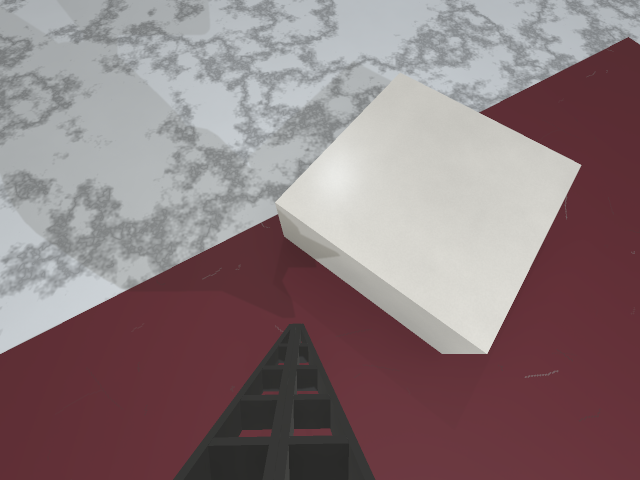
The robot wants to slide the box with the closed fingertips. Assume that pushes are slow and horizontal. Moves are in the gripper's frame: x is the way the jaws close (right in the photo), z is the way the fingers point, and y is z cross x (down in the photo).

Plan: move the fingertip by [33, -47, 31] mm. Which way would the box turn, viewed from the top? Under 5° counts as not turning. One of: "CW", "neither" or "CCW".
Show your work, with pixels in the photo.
The push goes from [296, 329] to [353, 230].
In the photo, it goes mostly up.
The center of mass is at [419, 203]. Projected to the push's height, it's at [413, 212].
The push's line passes left of the center of mass.
Pushing up, left of the center of mass, turns it clockwise.
Answer: CW

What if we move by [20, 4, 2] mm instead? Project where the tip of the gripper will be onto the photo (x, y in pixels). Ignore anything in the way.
[333, 333]

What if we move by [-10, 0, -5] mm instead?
[276, 334]

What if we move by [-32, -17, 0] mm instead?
[232, 300]

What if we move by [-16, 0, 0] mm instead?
[266, 329]

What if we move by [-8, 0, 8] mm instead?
[283, 322]
